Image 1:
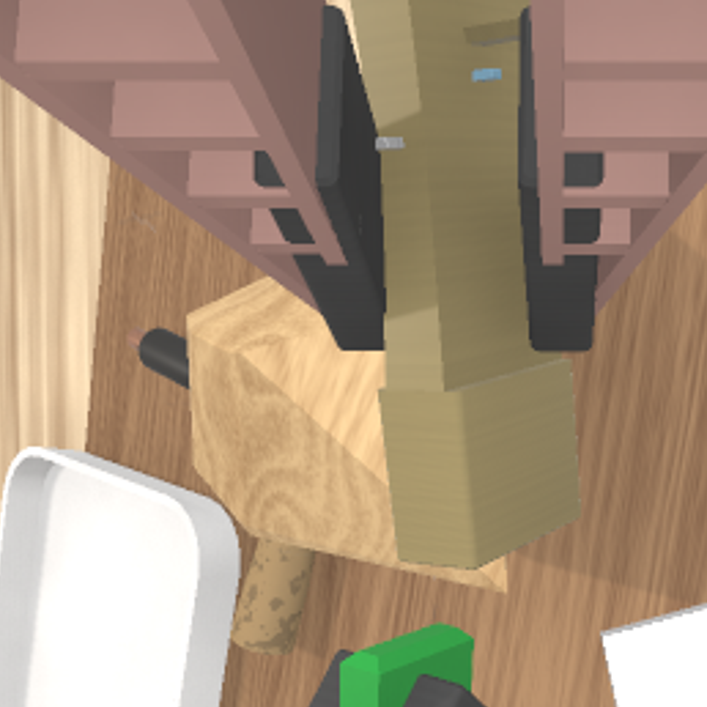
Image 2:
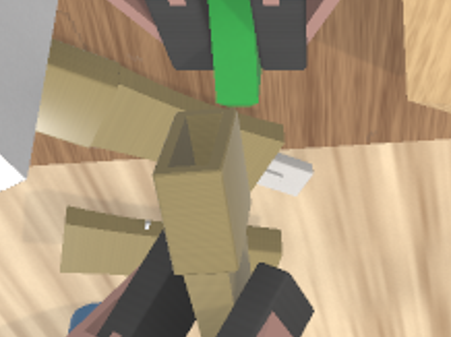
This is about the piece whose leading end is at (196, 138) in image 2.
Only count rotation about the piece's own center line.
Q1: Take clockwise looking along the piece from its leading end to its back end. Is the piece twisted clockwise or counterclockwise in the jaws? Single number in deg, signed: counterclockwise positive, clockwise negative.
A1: 31
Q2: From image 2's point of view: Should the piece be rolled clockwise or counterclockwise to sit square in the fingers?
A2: Clockwise
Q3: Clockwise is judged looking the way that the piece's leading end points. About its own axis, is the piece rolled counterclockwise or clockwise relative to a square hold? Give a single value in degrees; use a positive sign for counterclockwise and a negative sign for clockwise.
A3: -31
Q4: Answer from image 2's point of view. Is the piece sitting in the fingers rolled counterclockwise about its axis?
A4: Yes
